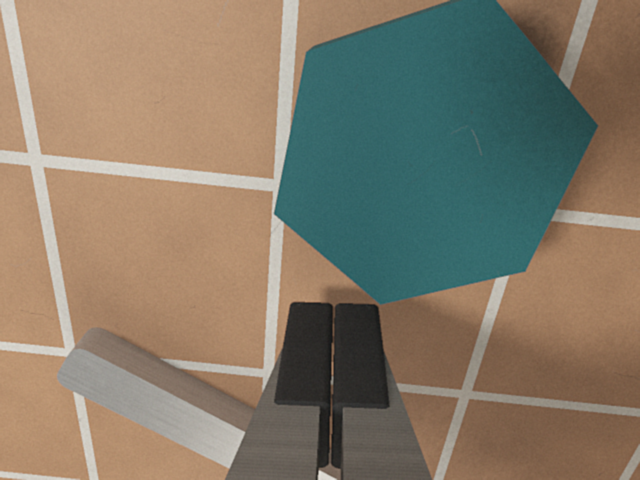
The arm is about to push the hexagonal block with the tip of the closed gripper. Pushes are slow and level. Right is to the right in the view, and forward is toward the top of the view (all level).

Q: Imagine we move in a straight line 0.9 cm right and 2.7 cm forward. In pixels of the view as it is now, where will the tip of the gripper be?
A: (375, 232)

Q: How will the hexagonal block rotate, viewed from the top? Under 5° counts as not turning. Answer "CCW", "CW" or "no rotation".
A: no rotation
